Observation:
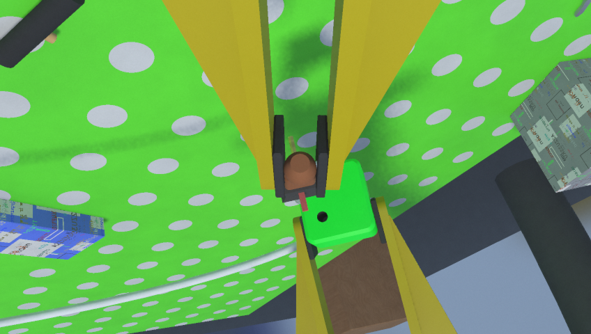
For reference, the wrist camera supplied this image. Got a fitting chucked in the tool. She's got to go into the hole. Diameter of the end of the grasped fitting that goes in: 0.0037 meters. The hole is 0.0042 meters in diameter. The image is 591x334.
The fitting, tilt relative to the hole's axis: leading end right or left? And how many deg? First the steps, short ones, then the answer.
Leading end at [300, 198]
30 mm back along its center line: [300, 180]
If it were straight, that would be at [274, 176]
The difference has a component of 24.9 px right
At about 3.68 px/mm, that's 24.9 / 3.68 = 6.8 mm
Its rear end leans asin(6.8 / 30) = 13° that way, so its leading end points left
So: Left, 13°
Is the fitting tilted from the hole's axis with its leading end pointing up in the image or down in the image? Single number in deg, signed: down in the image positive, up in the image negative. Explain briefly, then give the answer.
Leading end at [300, 198]
30 mm back along its center line: [300, 180]
If it were straight, that would be at [274, 176]
The difference has a component of 5.4 px down in the image
At about 3.68 px/mm, that's 5.4 / 3.68 = 1.5 mm
Its rear end leans asin(1.5 / 30) = 3° that way, so its leading end points up in the image
So: -3
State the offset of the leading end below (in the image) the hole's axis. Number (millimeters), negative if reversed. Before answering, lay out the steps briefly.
Leading end at [300, 198], hole at [322, 216]
Gap along the axis ≈ 29.0 mm
Pushed straight in, it lands at [316, 213]
Its miss has a component of 3.8 px up in the image
Scale that way ≈ 2.57 px/mm
Offset = 3.8 / 2.57 = 1.5 mm
So: -1.5
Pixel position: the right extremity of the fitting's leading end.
[305, 198]
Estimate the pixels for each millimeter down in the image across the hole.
2.6
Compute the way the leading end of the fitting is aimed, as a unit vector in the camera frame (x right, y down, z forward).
[0.01, 0.22, 0.98]
